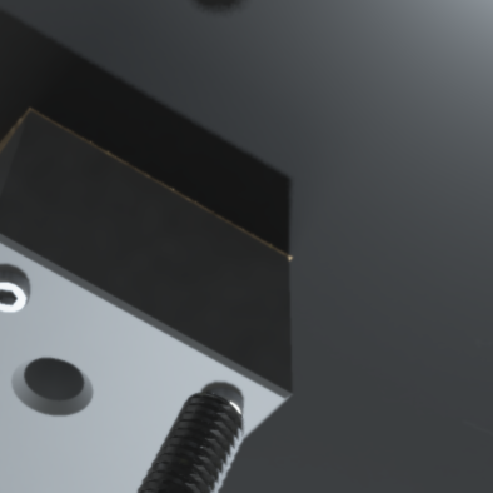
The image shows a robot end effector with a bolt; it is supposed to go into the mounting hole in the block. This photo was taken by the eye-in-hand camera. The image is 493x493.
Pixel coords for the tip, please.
(215, 415)
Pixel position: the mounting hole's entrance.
(52, 387)
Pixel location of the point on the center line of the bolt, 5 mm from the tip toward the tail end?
(194, 458)
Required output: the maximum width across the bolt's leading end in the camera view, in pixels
67
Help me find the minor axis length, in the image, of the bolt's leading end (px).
40
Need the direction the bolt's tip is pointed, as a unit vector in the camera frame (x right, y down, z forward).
[0.45, -0.44, 0.77]
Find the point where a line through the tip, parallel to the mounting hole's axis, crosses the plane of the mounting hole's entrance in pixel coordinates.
(222, 287)
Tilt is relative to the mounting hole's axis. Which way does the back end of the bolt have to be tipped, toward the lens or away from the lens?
Toward the lens
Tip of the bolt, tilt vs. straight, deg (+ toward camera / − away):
2°
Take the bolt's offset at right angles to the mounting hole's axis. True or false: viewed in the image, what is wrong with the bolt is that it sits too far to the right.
True
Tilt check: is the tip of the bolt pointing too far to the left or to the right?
right
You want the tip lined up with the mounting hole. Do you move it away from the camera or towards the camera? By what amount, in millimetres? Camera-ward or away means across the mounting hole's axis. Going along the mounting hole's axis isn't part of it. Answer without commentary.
19.0 mm away
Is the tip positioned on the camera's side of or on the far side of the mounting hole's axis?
camera's side
